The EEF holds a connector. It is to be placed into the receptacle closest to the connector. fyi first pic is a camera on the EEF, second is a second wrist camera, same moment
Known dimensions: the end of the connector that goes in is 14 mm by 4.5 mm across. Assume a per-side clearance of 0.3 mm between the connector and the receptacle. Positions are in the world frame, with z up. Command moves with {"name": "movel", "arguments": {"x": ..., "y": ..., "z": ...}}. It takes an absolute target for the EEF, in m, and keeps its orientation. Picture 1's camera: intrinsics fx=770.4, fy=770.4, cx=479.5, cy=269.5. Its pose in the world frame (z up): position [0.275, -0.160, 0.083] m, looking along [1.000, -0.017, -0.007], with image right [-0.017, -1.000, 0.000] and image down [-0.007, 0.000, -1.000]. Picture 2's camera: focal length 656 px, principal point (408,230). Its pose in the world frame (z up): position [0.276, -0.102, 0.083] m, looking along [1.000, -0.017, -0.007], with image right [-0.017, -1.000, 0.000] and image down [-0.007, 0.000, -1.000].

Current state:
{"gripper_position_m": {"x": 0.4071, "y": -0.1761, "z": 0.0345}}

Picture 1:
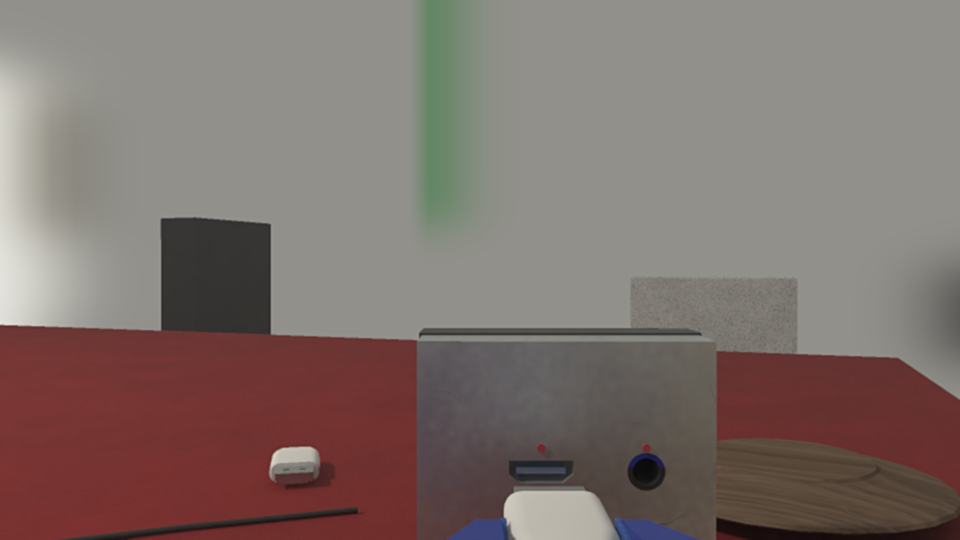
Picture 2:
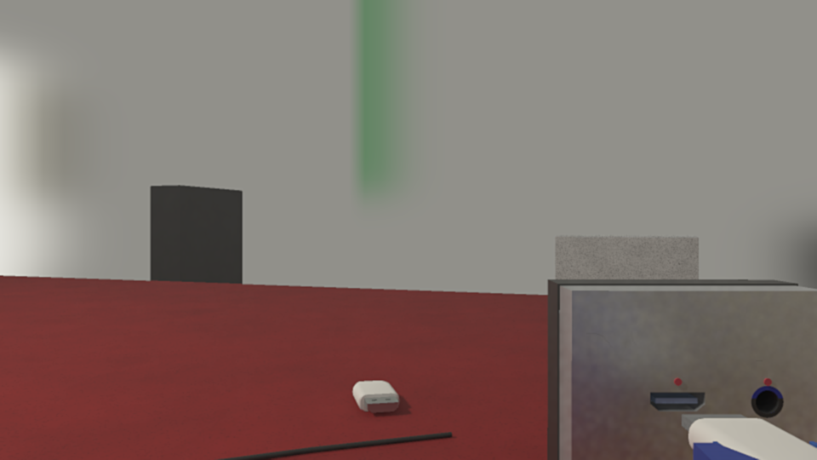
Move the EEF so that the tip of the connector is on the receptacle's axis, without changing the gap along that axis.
{"name": "movel", "arguments": {"x": 0.4071, "y": -0.1760, "z": 0.0345}}
